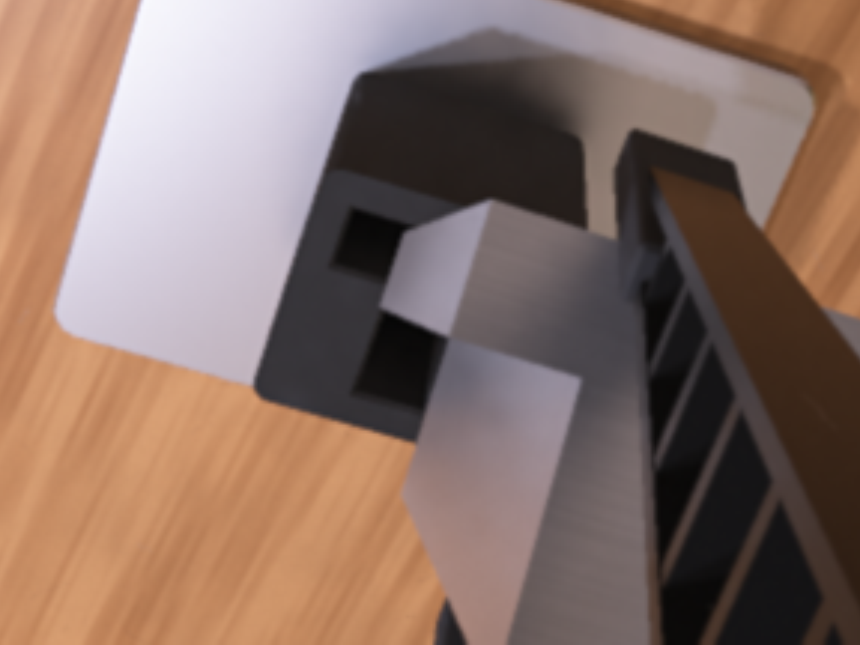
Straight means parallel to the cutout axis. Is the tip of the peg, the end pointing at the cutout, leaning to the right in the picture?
No
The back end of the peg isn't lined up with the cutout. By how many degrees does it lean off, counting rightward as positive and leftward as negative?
+6°
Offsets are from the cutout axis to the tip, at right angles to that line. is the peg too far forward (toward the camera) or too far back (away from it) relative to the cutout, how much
too far forward, 18 mm
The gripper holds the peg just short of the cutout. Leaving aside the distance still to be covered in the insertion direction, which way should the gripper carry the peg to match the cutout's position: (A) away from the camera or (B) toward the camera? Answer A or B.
A
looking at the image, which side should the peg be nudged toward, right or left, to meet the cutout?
left
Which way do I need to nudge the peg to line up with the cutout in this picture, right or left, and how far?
Left, 11 mm
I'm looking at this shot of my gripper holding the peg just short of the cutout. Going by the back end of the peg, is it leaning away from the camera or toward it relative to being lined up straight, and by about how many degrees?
Toward the camera, 32°
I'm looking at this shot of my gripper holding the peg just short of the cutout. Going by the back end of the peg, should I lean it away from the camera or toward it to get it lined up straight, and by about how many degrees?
Away from the camera, 32°
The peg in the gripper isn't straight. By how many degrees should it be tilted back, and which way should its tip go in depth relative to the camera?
32°, tip toward the camera
